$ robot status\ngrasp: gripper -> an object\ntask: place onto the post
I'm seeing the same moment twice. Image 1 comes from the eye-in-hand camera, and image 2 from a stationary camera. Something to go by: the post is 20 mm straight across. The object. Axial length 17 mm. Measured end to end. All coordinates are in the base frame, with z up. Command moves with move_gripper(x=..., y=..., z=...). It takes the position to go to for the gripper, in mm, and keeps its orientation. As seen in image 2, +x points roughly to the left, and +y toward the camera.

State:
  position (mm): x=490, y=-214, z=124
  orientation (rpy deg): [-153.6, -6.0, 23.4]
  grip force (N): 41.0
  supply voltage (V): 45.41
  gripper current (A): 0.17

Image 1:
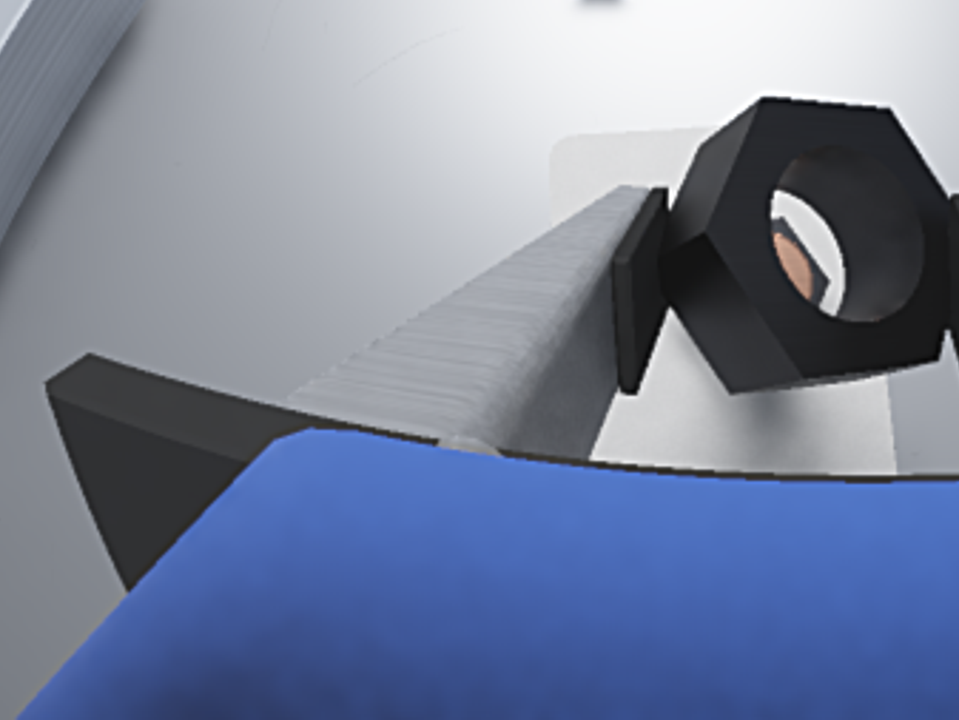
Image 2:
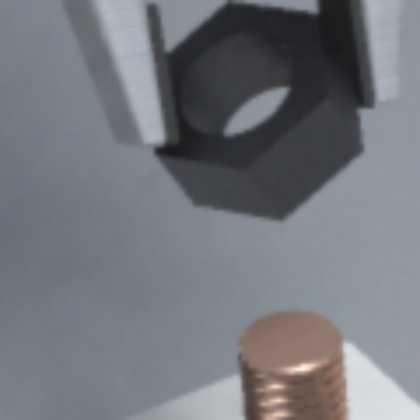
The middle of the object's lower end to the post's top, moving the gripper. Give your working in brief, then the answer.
Now at x=490, y=-214, z=124
Move by x=0, y=-1, z=-44
x: 490 + 0 = 490
y: -214 - 1 = -215
z: 124 - 44 = 80
Final answer: move_gripper(x=490, y=-215, z=80)
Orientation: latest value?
[-153.6, -6.0, 23.4]
